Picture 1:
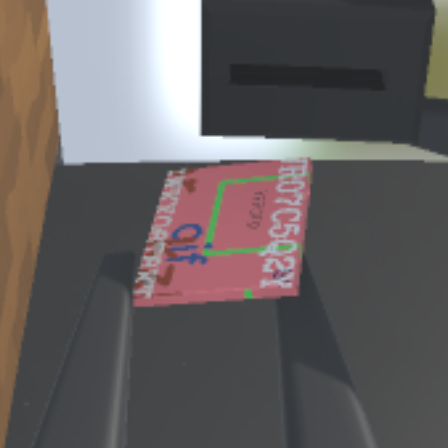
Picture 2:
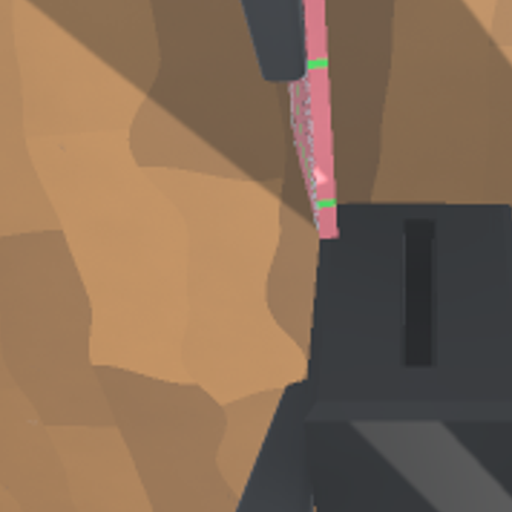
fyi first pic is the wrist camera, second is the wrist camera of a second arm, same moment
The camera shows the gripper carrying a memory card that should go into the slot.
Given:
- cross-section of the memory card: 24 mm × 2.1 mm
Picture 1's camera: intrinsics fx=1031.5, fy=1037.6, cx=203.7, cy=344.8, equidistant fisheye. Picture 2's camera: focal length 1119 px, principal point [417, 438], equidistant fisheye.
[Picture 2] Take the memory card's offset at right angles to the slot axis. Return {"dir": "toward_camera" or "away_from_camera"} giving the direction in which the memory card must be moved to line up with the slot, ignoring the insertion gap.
{"dir": "toward_camera"}

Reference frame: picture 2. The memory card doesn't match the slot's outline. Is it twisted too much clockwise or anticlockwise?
anticlockwise

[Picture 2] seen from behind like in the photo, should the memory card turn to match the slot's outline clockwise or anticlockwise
clockwise

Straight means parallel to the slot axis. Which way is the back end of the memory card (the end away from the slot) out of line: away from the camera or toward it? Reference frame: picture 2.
Away from the camera

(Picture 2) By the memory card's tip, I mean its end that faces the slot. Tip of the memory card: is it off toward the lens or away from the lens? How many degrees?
Toward the lens, 6°

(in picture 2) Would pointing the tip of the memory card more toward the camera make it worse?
Yes

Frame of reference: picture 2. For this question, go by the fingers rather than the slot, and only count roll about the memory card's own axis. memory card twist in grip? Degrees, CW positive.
-13°

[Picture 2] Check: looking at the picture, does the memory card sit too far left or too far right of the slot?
Too far left

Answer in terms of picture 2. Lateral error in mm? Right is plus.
-12.5 mm

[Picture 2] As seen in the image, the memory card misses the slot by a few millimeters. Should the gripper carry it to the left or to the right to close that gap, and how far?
To the right, 12.5 mm
